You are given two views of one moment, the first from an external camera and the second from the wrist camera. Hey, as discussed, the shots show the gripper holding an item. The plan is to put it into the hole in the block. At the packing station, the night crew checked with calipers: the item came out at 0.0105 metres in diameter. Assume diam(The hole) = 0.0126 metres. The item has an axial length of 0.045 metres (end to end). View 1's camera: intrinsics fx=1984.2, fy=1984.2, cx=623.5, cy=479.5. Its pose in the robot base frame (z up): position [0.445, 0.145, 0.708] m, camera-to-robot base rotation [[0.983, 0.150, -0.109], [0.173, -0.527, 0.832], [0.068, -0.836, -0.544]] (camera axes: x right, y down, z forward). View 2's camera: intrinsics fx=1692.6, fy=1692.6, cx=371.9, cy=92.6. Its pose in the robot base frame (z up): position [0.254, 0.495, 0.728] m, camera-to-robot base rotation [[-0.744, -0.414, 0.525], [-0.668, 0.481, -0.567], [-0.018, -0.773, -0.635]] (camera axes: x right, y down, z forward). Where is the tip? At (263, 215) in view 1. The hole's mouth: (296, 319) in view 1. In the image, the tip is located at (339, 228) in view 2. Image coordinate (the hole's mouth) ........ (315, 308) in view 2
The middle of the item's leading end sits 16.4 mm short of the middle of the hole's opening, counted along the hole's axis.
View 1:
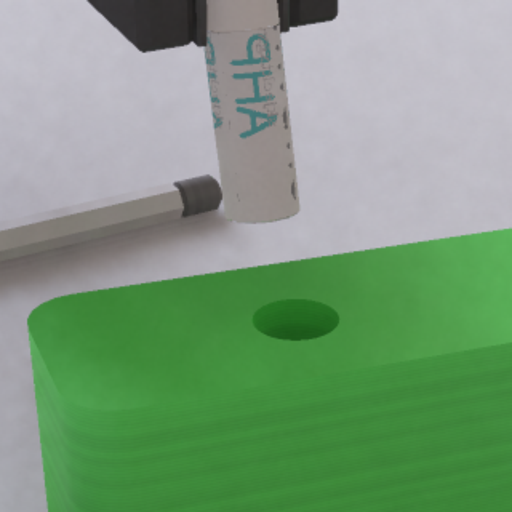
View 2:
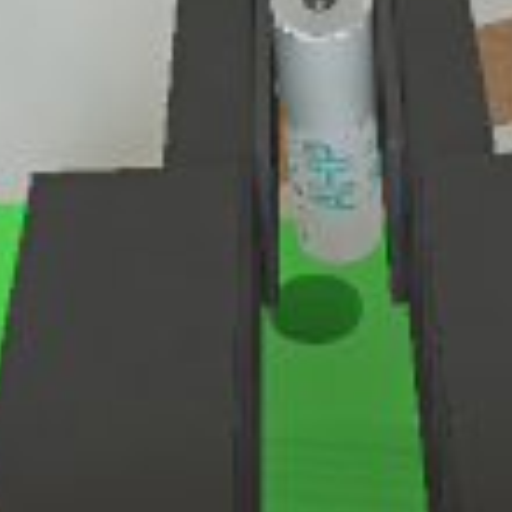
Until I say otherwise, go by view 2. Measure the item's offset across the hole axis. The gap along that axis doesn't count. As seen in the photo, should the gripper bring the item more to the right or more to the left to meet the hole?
It should bring it more to the left.
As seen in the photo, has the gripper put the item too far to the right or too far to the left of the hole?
It has put it too far to the right.
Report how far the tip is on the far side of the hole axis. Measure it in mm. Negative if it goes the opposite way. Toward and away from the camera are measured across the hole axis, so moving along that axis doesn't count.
-2.4
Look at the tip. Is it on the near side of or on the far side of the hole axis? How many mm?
Near side, 2.4 mm
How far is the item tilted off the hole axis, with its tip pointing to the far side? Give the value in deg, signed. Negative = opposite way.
14
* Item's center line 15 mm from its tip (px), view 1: (250, 109)
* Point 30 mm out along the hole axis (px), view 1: (291, 126)
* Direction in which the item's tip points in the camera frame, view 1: [0.05, 0.93, 0.36]
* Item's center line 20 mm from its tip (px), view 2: (331, 134)
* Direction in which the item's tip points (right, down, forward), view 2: [0.03, 0.60, 0.80]
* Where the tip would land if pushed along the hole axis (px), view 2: (343, 320)
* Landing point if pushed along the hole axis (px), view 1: (266, 318)
